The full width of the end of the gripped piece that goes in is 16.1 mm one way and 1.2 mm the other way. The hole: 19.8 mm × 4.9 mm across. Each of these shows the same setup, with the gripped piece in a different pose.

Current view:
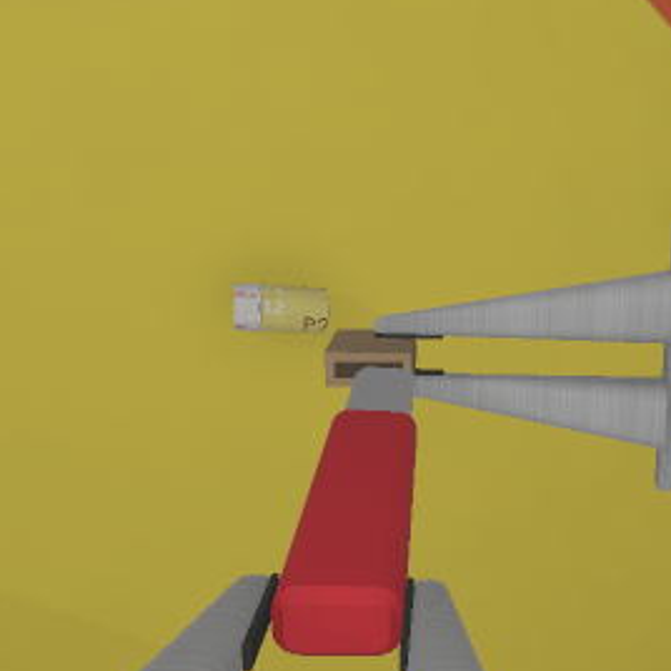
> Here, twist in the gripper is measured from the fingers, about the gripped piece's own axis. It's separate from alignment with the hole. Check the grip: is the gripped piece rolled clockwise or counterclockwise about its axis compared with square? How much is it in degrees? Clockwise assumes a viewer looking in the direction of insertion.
0°
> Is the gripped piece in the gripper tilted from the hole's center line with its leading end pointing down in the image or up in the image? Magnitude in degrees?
2° up

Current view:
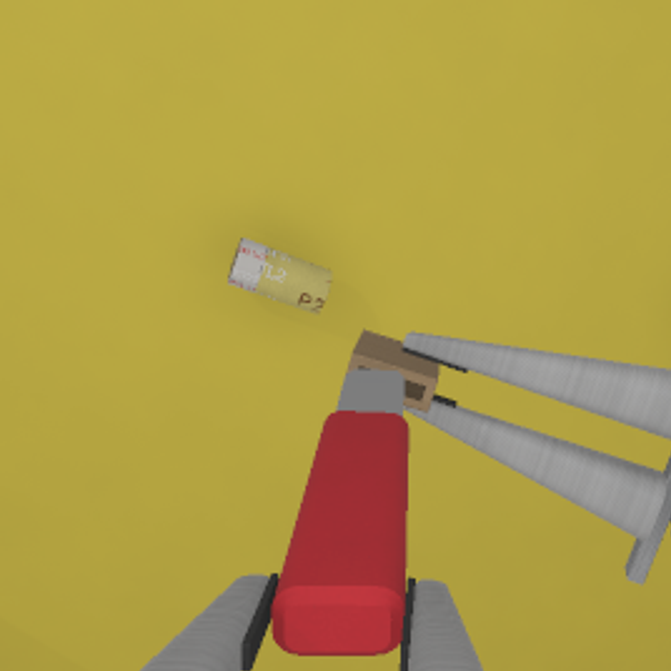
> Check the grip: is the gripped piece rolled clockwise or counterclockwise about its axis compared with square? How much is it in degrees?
0°
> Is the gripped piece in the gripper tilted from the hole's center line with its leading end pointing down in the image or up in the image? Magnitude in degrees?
3° up

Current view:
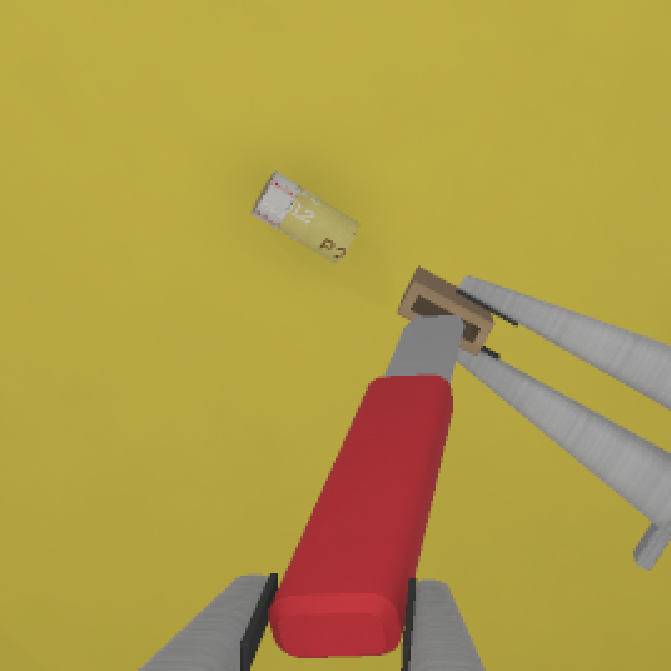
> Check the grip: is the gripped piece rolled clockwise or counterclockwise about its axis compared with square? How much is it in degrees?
9° counterclockwise
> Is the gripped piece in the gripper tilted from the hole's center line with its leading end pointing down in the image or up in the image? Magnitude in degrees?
10° up

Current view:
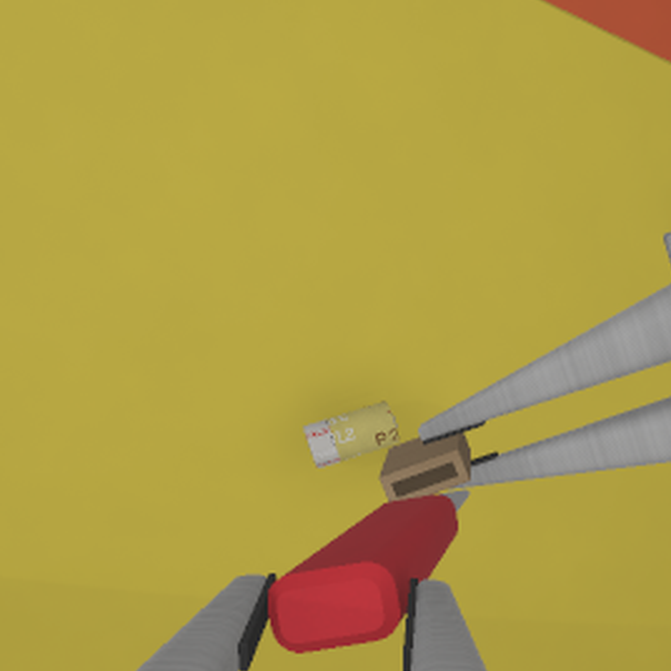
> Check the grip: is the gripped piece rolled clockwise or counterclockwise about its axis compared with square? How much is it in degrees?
13° counterclockwise
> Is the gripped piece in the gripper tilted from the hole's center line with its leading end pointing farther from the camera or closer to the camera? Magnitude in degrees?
10° farther

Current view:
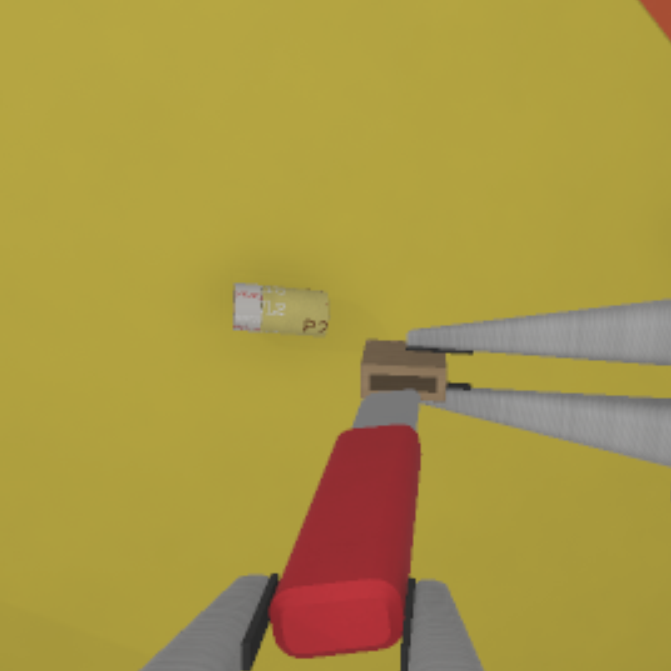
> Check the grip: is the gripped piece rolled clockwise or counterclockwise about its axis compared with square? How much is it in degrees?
9° counterclockwise
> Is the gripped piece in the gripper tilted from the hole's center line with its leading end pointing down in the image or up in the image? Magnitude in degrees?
1° down

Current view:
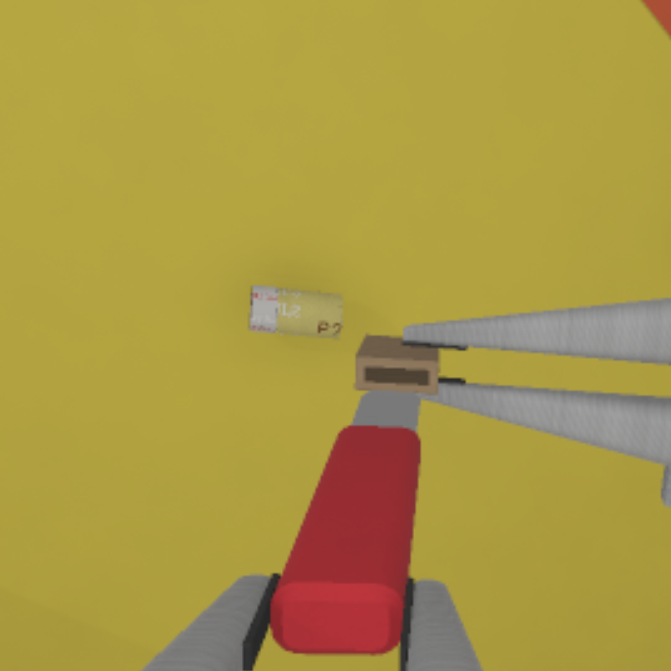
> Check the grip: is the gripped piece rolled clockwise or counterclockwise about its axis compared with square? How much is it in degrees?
0°
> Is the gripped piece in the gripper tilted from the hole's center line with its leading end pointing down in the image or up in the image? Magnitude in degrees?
0°

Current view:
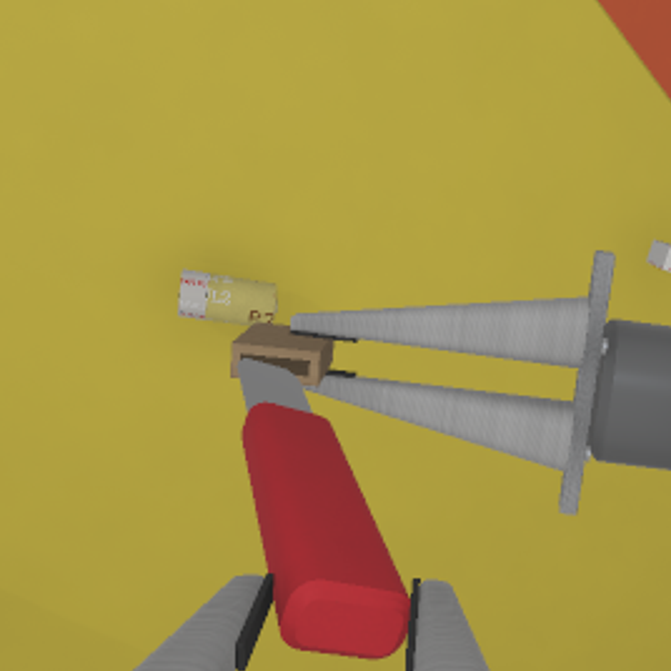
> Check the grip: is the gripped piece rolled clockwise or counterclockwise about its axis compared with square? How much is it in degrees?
18° clockwise
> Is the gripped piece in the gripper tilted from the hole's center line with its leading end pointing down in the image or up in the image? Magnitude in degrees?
5° up

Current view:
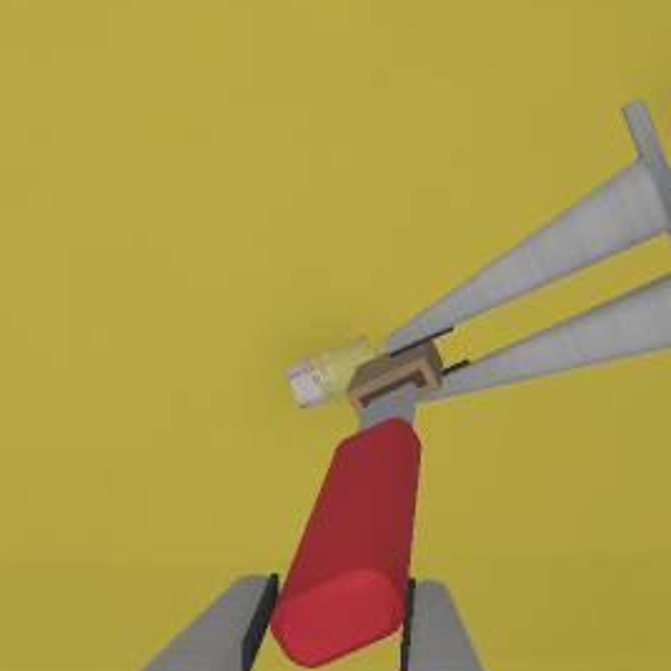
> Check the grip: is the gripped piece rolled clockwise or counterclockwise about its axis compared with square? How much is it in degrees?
29° counterclockwise
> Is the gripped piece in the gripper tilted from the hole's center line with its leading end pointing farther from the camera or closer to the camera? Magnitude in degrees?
0°
